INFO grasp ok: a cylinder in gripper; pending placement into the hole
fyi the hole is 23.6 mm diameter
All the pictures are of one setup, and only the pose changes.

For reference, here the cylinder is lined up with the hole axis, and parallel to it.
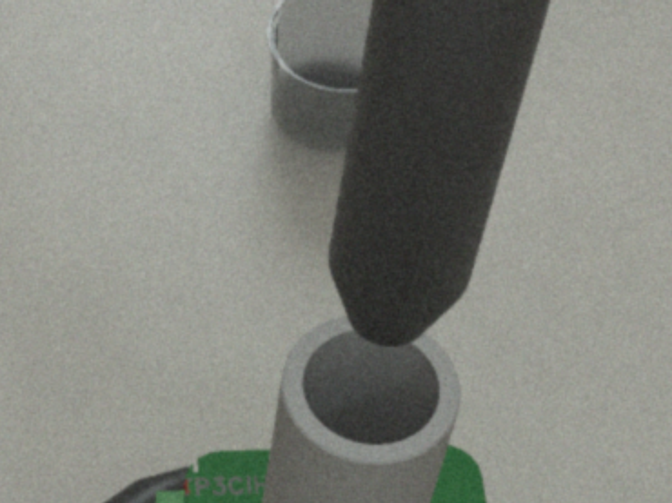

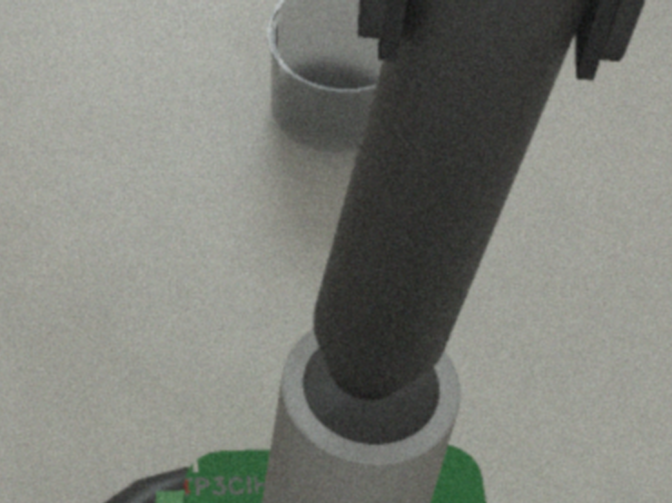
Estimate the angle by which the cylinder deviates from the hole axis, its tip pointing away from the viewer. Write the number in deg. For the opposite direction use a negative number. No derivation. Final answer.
4
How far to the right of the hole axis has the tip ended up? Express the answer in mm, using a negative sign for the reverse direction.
-1.5
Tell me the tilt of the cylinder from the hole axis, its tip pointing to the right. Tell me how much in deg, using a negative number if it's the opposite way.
-3
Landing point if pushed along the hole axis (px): [364, 377]
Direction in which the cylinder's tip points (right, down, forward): [-0.07, 0.40, 0.91]

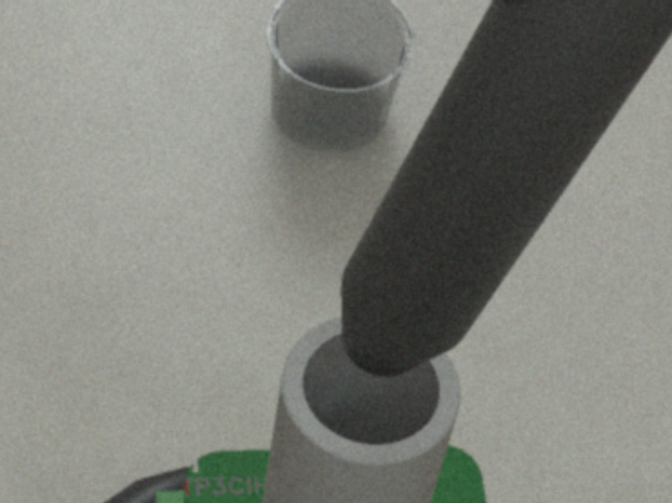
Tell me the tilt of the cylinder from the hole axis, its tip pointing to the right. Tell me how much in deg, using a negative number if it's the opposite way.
-12
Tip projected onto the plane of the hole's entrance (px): [372, 374]
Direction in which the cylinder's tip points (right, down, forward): [-0.23, 0.44, 0.87]

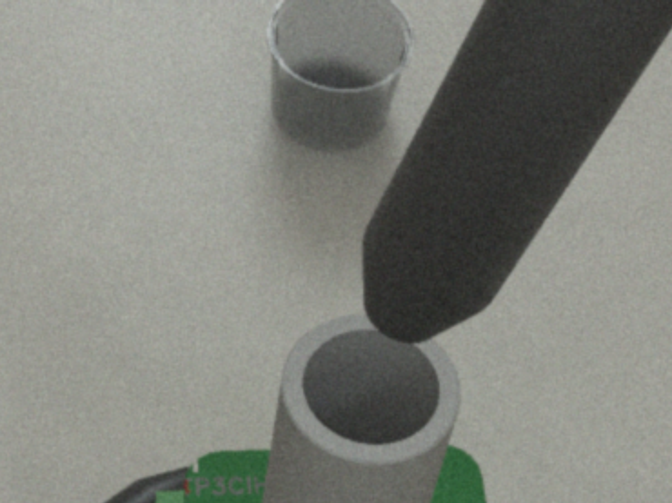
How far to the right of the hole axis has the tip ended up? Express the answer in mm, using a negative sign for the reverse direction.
2.2
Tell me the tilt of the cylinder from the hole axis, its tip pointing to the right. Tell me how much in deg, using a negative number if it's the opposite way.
-11
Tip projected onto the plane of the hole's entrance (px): [381, 398]
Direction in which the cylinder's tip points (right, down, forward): [-0.22, 0.44, 0.87]

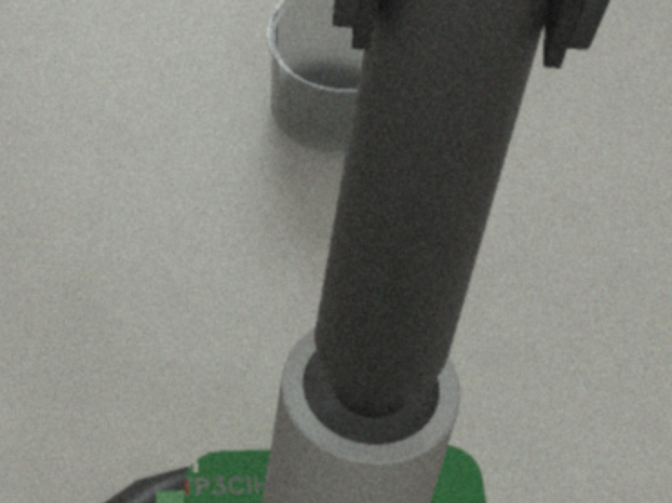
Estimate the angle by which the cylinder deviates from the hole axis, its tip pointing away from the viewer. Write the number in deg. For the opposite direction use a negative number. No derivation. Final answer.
0
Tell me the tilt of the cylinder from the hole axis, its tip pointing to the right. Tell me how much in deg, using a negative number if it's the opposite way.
0
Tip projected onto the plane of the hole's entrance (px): [371, 387]
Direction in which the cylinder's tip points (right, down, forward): [-0.03, 0.48, 0.88]

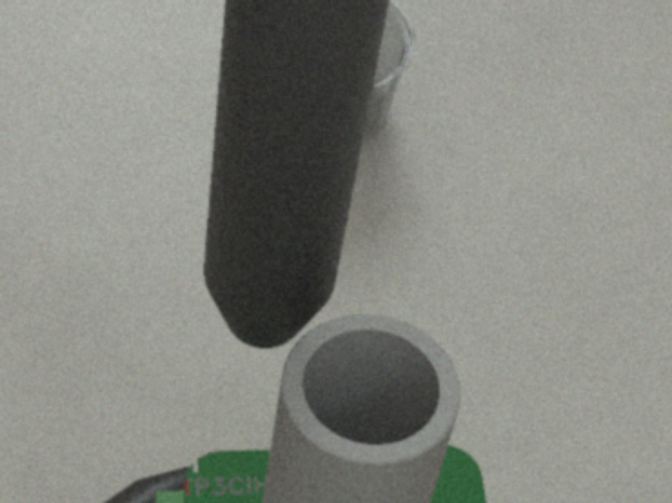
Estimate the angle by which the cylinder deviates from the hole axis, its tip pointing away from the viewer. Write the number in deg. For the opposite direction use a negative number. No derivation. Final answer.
2
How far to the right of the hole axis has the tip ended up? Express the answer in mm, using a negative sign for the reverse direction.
-20.3
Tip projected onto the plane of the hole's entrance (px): [263, 317]
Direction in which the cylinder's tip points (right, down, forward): [-0.03, 0.45, 0.89]

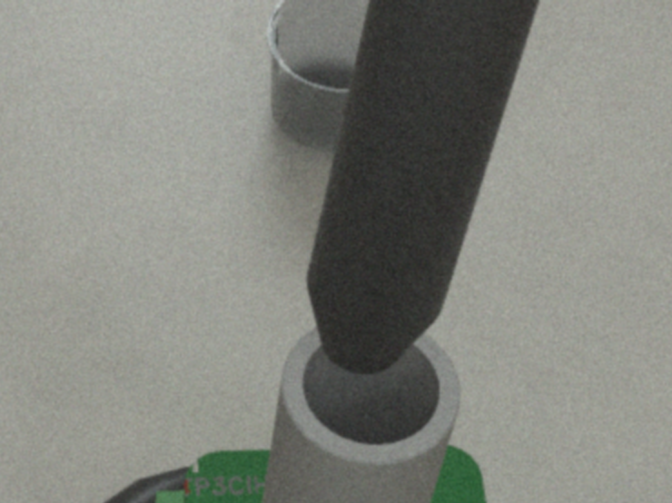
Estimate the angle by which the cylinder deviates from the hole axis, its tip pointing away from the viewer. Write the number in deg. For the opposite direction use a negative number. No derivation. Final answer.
-8
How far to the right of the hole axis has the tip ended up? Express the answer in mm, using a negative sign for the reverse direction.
-3.3
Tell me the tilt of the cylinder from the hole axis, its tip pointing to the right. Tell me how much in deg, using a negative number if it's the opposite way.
-2
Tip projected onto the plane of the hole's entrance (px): [351, 383]
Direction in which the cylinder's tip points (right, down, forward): [-0.10, 0.58, 0.81]

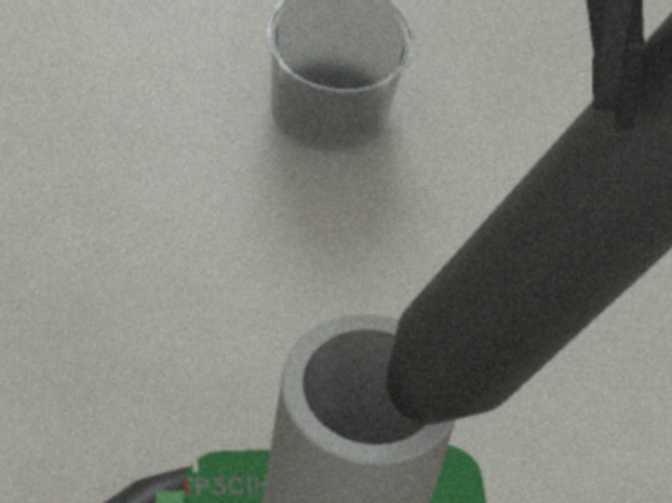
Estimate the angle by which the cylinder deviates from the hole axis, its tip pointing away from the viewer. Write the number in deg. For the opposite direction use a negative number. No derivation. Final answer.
0
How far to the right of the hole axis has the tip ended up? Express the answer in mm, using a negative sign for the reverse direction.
8.4
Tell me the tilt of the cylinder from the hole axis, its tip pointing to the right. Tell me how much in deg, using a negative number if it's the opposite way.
-18
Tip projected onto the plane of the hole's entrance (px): [419, 396]
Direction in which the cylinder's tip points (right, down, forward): [-0.33, 0.38, 0.87]
